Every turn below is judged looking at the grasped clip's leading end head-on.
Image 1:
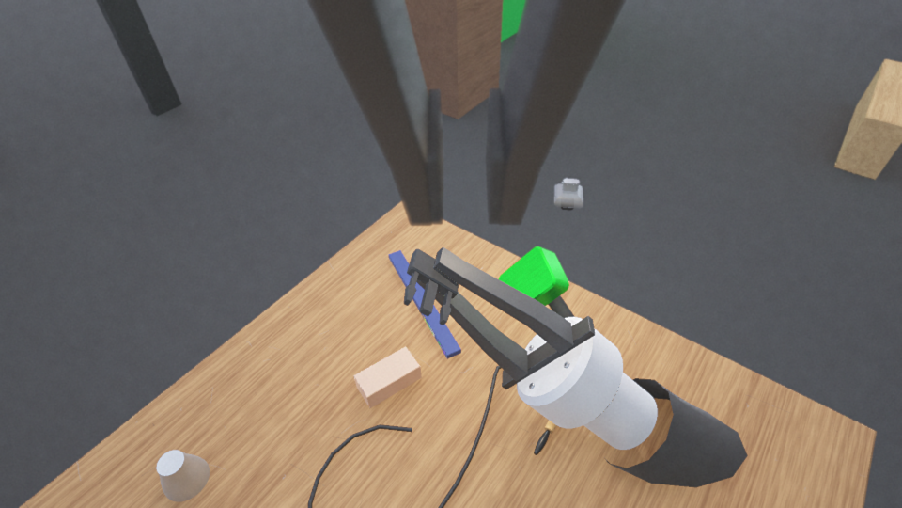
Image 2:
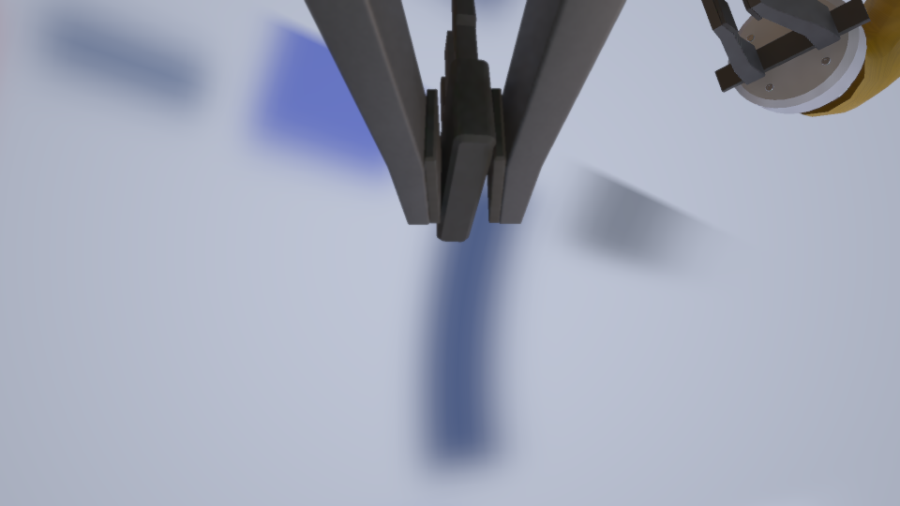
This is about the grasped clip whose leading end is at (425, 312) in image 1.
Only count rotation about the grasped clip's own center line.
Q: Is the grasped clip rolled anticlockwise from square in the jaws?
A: Yes
